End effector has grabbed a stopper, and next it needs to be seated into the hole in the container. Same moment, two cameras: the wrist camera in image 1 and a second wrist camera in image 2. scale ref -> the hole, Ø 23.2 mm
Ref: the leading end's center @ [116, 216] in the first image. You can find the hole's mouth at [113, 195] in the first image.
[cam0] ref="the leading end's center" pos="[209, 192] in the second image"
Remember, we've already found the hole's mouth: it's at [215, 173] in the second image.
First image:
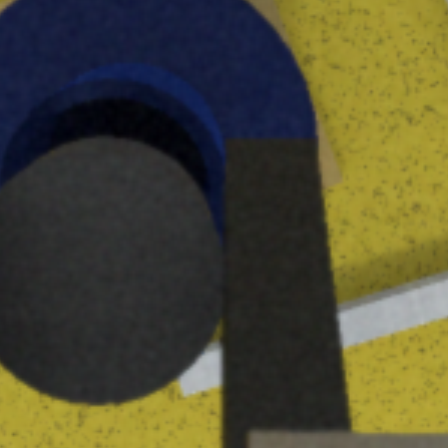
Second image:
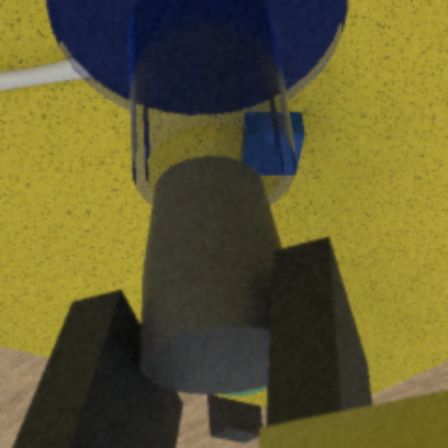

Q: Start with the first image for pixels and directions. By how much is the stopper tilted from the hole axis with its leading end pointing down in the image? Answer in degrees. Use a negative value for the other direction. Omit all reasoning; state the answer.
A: 0.0
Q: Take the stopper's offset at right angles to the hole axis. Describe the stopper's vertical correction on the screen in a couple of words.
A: Move it up
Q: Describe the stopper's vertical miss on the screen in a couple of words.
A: Too far down
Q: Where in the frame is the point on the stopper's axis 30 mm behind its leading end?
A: [95, 279]
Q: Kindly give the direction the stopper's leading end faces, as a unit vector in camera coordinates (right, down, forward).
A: [0.00, -0.23, 0.97]
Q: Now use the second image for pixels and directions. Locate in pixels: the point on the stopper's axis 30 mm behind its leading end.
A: [222, 358]
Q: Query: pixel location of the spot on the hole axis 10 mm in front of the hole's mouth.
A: [219, 222]
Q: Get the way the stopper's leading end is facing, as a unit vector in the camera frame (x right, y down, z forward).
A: [-0.10, -0.90, 0.42]
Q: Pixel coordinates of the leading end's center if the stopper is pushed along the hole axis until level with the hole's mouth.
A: [207, 168]
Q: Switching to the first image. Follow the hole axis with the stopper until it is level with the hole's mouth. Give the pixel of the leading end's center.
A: [119, 209]
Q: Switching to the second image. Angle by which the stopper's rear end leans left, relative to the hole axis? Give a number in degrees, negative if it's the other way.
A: 0.5
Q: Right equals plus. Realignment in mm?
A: 1.2 mm
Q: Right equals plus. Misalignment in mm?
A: -1.2 mm
